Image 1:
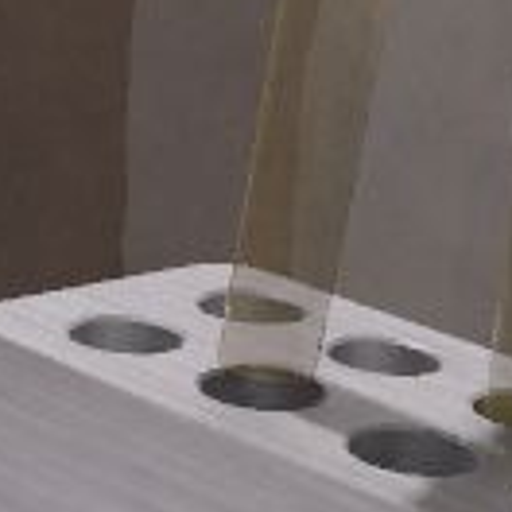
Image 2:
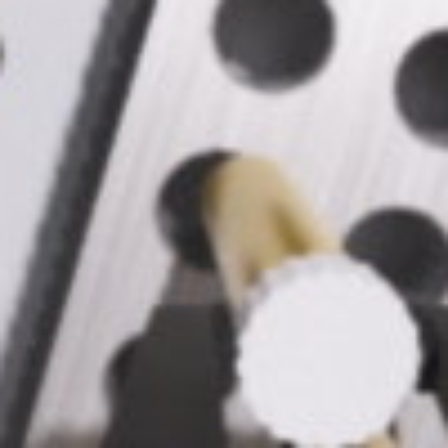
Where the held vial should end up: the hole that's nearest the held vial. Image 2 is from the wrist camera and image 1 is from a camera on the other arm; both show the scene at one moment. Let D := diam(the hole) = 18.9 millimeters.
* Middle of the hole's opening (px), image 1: (260, 387)
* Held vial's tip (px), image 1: (265, 372)
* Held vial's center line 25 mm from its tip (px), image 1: (294, 216)
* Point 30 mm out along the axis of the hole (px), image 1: (281, 194)
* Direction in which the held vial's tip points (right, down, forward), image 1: [-0.17, 0.91, 0.37]
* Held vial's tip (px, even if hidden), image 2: (249, 202)
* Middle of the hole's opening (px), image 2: (217, 212)
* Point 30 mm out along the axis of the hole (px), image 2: (223, 240)
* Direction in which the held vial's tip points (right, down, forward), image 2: [-0.05, -0.26, 0.97]
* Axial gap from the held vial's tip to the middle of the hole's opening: 1 mm
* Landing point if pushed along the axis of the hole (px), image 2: (249, 201)
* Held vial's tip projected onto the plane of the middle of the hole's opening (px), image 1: (264, 376)

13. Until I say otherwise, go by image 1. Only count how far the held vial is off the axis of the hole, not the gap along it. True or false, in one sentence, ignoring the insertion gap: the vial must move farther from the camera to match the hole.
False, it must not move farther from the camera.

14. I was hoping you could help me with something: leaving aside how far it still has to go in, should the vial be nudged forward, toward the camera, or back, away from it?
forward

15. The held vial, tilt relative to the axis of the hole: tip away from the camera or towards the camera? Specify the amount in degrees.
1 degree towards

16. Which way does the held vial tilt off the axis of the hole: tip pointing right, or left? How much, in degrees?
4 degrees left
